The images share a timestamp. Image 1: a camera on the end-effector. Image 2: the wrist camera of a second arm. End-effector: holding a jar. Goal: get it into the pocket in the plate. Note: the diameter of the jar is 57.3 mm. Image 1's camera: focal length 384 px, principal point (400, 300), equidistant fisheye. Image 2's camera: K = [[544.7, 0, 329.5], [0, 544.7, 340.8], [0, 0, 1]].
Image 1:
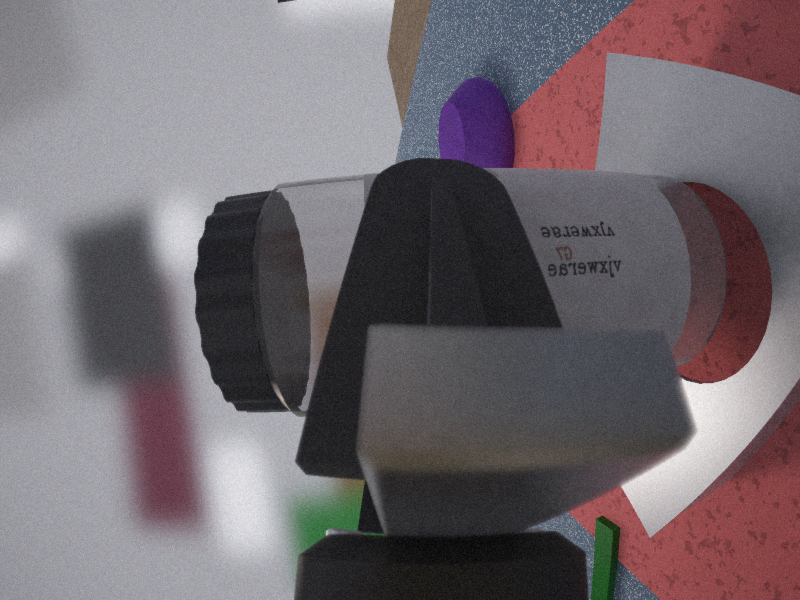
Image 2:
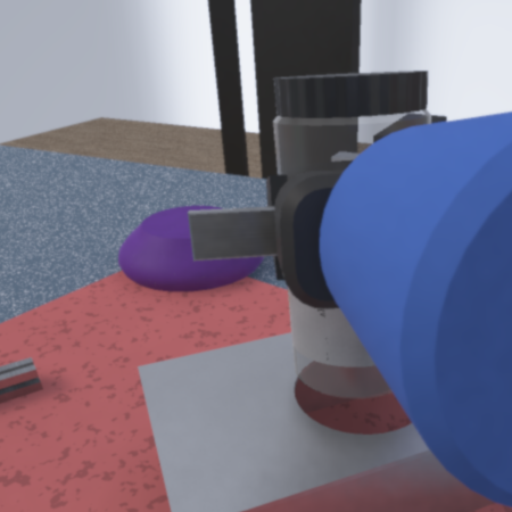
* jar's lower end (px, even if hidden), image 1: (661, 271)
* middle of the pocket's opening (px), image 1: (688, 284)
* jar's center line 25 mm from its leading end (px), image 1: (596, 276)
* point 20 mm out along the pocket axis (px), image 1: (645, 294)
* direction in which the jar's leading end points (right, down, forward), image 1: [1.00, -0.08, 0.04]
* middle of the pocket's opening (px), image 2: (362, 387)
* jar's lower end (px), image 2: (358, 366)
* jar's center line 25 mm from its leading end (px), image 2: (356, 316)
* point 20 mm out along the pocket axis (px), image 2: (364, 350)
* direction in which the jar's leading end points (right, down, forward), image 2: [0.05, 0.89, 0.45]
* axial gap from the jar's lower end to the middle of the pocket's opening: 6.4 mm
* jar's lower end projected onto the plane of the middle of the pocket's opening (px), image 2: (357, 378)
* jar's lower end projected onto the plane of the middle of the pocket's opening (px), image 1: (674, 269)
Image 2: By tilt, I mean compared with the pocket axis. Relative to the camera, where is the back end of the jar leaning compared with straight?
Away from the camera
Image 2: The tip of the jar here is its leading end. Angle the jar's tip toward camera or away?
away
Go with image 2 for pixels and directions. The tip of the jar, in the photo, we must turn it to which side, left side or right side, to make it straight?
left
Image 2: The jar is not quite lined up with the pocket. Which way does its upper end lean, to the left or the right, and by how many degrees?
To the left, 3°
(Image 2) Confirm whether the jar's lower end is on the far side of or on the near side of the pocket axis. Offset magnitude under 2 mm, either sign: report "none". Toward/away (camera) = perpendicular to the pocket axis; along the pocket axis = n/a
far side
